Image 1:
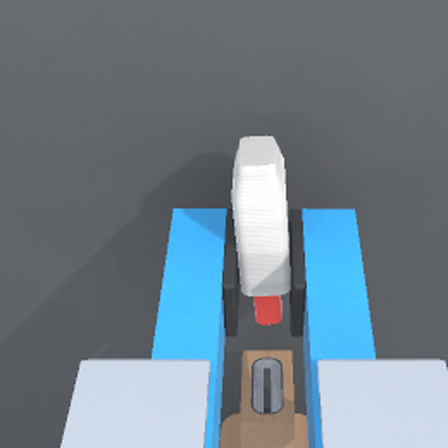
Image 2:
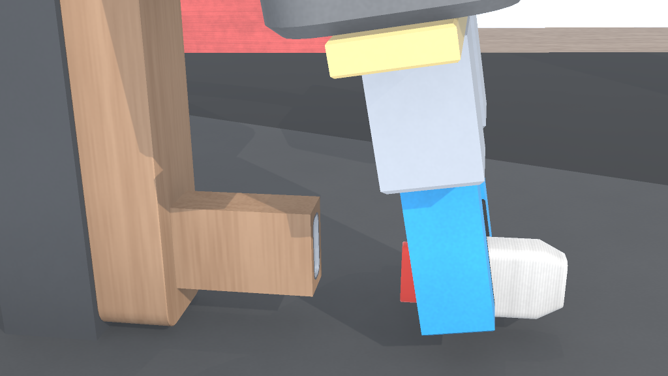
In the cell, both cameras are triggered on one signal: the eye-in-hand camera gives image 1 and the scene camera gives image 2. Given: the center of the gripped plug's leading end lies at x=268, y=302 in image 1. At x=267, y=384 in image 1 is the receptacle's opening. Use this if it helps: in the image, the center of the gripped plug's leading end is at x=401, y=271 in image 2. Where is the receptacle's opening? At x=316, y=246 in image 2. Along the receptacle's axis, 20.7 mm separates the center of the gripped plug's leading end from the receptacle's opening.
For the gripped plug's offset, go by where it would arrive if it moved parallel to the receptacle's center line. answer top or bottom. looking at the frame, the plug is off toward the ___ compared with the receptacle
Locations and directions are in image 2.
bottom
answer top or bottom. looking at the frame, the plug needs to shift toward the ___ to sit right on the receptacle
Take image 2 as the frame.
top
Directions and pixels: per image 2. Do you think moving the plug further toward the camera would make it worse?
No
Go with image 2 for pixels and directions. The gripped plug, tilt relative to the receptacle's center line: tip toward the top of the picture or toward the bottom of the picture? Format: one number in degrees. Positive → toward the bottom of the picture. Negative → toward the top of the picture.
0
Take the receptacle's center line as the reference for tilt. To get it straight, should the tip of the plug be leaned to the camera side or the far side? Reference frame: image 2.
Lean it 4° to the far side.
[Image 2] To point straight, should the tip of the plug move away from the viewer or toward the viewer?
away
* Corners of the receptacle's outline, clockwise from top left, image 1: x=254, y=359, x=280, y=359, x=281, y=412, x=253, y=412
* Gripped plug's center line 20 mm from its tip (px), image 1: x=262, y=228
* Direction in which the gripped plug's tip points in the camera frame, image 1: [0.05, 0.85, 0.53]
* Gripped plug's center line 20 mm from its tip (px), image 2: x=485, y=276
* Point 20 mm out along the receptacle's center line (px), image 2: x=398, y=250
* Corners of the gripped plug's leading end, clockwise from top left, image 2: x=402, y=239, x=400, y=293, x=399, y=304, x=402, y=248
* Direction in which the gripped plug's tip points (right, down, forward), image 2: [-0.99, -0.04, 0.09]
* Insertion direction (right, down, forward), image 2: [-0.99, -0.04, 0.16]
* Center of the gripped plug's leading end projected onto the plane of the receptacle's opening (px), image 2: x=316, y=266
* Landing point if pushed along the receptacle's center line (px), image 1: x=268, y=366
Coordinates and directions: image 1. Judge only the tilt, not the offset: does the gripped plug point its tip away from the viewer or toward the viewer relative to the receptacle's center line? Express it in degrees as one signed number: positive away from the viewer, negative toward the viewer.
-2
